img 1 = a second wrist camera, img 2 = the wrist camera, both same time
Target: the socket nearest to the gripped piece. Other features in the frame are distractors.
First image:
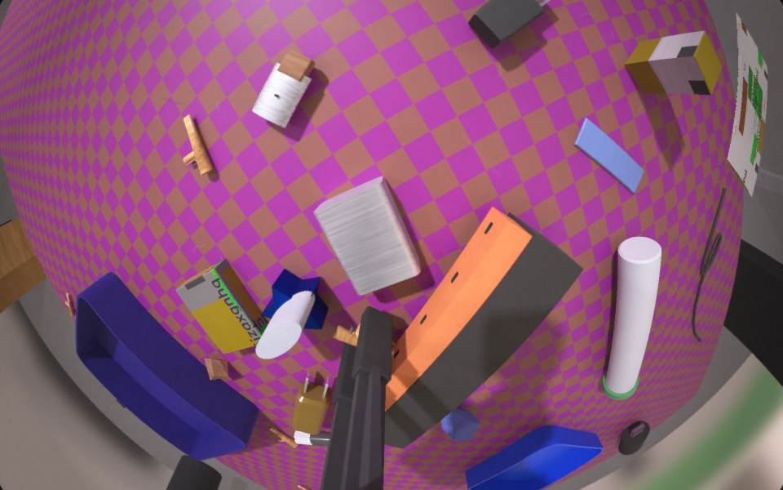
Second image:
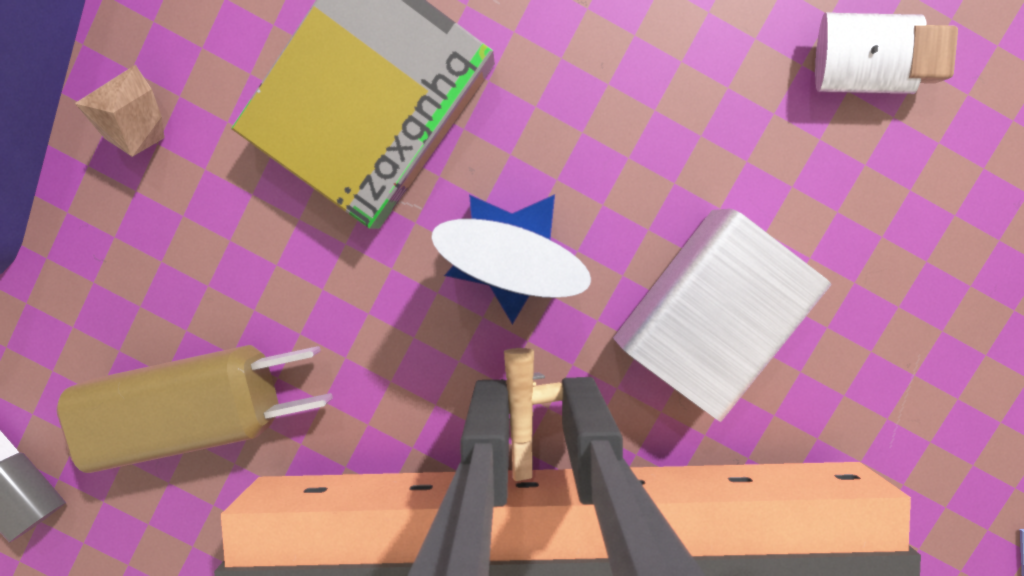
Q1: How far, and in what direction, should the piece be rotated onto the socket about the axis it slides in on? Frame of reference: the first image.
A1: 21 degrees clockwise

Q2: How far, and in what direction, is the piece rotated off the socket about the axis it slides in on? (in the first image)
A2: 21 degrees counterclockwise

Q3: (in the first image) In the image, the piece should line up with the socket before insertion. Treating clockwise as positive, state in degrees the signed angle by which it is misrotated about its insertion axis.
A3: -21°

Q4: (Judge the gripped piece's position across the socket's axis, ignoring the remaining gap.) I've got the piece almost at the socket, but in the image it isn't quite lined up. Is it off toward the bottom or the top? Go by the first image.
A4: bottom

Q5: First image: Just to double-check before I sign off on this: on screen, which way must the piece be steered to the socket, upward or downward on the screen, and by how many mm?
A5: Upward, 1.2 mm

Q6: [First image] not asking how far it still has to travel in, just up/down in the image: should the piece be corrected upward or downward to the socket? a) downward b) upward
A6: b

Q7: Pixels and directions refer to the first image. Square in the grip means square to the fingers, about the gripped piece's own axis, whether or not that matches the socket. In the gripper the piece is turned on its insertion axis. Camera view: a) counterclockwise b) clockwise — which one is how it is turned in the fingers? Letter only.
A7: a
